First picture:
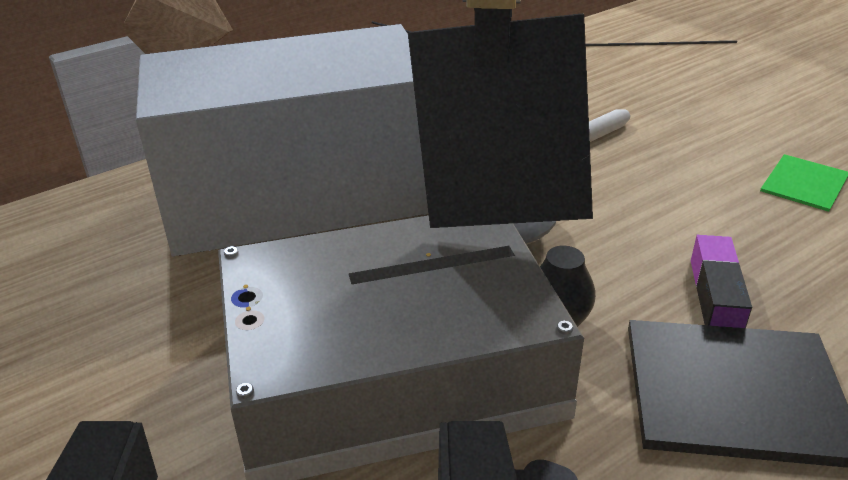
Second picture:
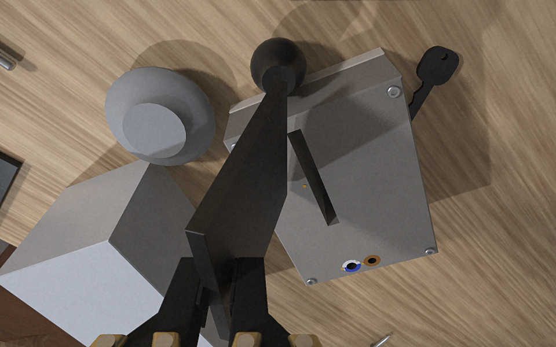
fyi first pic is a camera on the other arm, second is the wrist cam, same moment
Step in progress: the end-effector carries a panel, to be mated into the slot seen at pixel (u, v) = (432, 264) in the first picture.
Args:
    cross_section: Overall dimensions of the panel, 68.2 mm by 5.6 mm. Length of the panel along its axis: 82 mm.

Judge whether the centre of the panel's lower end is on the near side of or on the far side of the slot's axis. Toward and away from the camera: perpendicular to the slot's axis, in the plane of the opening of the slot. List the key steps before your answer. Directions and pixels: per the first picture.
The first picture: leading end at (510, 221), slot at (432, 264)
The second picture: leading end at (281, 144), slot at (315, 182)
Let g be the gap along the axis, d the offset away from the first picture's camera, and s the offset to the right in the first picture
s ≈ 32.1 mm
In the first picture it looks 17.8 mm out along the axis: 0.78 g + 0.62 d - 0.04 s = 17.8
In the second picture it looks -13.4 mm across the axis (right is positive): -0.99 d + 0.11 s = -13.4
Solving: g = 10.9 mm, d = 17.1 mm
Answer: far side
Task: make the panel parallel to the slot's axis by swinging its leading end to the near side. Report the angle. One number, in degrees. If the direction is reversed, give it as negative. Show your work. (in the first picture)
If it were straight, the panel would be seen about 55° from end-on
It's seen about 71° from end-on
Its tail end leans 71 - 55 = 16° to the far side, so its leading end points to the near side
Answer: -16
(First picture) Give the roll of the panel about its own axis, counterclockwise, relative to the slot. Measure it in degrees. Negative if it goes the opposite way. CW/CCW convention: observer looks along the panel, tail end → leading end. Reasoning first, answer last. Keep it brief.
Across its leading end, its midline runs from (431, 226) to (592, 216)
Matched to the slot, that would run from (432, 236) to (585, 207)
So it's rolled about 22° clockwise
Answer: -22
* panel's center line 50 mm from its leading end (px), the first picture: (500, 104)
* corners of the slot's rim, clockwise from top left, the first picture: (348, 273), (509, 245), (515, 255), (351, 284)
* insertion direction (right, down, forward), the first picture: [0.02, 0.81, 0.59]
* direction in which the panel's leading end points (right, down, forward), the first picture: [0.11, 0.94, 0.32]
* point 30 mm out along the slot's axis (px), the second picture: (321, 218)
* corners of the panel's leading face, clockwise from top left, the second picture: (274, 79), (287, 81), (287, 194), (277, 192)
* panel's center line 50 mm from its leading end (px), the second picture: (246, 222)
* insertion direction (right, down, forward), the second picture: [0.00, -0.58, 0.82]
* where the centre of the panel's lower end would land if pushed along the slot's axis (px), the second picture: (281, 133)
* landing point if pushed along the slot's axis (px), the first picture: (509, 241)
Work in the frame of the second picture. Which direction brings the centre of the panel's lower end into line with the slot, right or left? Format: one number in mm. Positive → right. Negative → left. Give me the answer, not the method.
+15.6
